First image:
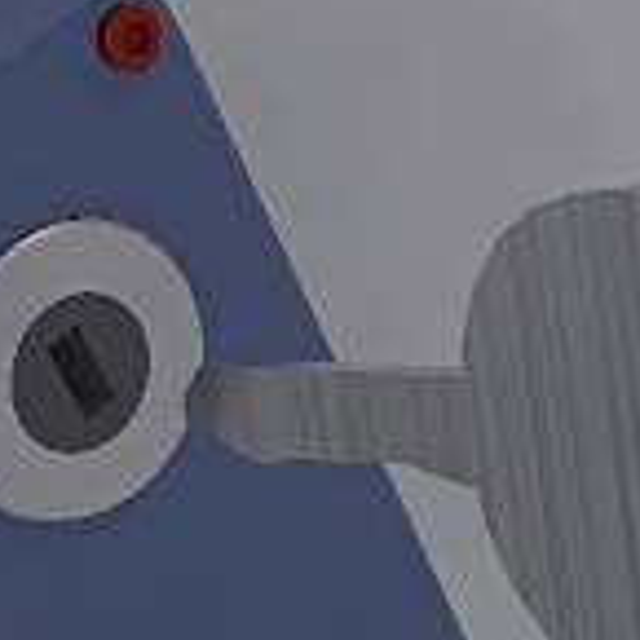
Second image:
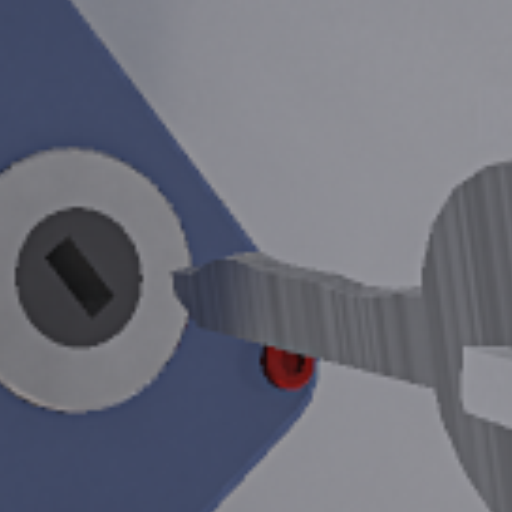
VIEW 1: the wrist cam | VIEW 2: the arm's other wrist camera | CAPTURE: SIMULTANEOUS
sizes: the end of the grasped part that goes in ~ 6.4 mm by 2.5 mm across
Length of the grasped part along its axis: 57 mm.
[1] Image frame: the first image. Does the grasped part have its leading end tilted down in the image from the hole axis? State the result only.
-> yes

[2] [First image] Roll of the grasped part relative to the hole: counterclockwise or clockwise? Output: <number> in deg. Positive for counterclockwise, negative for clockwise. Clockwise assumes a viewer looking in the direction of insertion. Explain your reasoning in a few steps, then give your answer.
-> Across its leading end, its midline runs from [197, 393] to [201, 421]
Matched to the hole, that would run from [192, 395] to [206, 418]
So it's rolled about 27° clockwise
Answer: -27

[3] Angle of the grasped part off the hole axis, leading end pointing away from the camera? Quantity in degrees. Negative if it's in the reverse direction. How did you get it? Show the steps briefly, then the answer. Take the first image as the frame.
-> Leading end at [199, 407]
30 mm back along its center line: [473, 428]
If it were straight, that would be at [508, 520]
The difference has a component of 54.8 px toward the camera
At about 12.49 px/mm, that's 54.8 / 12.49 = 4.4 mm
Its back end leans asin(4.4 / 30) = 8° that way, so its leading end points away from the camera
Answer: 8

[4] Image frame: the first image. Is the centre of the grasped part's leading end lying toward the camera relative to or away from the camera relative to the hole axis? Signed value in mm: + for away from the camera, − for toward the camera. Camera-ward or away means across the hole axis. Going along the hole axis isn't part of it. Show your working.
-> The first image: leading end at [199, 407], hole at [81, 373]
The second image: leading end at [185, 279], hole at [79, 277]
Let g be the gap along the axis, d the offset away from the first image's camera, and s the offset downward in the first image
s ≈ -0.7 mm
In the first image it looks 8.3 mm out along the axis: 0.57 g + 0.82 d = 8.3
In the second image it looks 8.5 mm out along the axis: 0.4 g - 0.85 d + 0.33 s = 8.5
Solving: g = 17.5 mm, d = -2.0 mm
Answer: -2.0

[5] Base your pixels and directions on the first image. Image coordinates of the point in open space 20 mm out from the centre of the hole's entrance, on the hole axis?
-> [240, 432]

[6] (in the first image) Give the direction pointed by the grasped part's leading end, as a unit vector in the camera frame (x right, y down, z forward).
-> [-0.51, 0.05, 0.86]

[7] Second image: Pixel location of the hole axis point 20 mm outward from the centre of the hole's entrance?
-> [180, 263]

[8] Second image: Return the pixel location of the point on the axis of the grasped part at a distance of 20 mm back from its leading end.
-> [337, 313]

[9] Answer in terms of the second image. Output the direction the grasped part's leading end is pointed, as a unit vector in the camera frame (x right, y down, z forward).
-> [-0.51, 0.05, 0.86]

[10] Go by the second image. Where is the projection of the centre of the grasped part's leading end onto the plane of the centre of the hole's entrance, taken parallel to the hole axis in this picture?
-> [97, 290]

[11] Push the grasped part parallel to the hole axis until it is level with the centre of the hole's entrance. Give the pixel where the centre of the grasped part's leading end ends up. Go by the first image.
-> [64, 357]

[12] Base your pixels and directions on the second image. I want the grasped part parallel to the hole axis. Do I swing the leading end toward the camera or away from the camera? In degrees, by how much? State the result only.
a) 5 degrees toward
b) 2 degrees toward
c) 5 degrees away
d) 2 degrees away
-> c

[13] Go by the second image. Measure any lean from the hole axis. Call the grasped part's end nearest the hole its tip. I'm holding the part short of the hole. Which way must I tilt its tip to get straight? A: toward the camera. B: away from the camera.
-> B
